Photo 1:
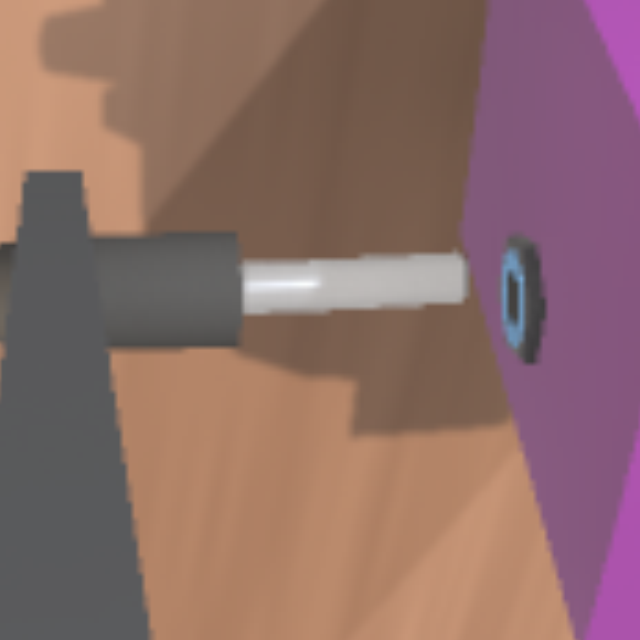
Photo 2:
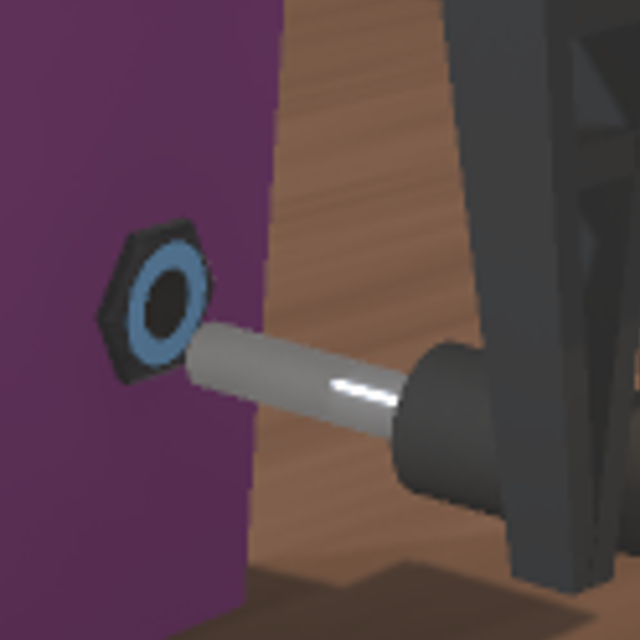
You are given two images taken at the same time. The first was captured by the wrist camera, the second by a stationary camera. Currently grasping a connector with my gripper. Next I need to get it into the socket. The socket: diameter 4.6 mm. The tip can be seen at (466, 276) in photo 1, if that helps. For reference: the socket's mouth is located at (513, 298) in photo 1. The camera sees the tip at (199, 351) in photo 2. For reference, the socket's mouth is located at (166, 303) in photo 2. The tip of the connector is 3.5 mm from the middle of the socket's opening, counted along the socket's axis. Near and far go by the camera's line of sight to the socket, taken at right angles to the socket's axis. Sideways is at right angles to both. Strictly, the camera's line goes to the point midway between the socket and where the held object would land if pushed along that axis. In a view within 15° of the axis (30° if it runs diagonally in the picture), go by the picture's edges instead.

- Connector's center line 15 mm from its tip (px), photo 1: (275, 287)
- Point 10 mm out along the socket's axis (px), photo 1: (386, 307)
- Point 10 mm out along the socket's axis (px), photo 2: (294, 338)
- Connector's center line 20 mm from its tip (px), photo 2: (462, 425)
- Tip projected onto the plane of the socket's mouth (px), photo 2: (155, 338)
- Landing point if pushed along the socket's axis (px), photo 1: (509, 273)
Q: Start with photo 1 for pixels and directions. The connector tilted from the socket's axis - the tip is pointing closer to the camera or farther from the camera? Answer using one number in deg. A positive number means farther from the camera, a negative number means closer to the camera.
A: 0
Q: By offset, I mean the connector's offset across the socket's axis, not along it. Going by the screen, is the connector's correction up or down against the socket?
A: The correction is down on the screen.
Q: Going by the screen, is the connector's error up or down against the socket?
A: The error is up on the screen.
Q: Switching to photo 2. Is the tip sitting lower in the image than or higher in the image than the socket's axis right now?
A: Lower
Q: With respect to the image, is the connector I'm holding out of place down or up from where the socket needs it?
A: down
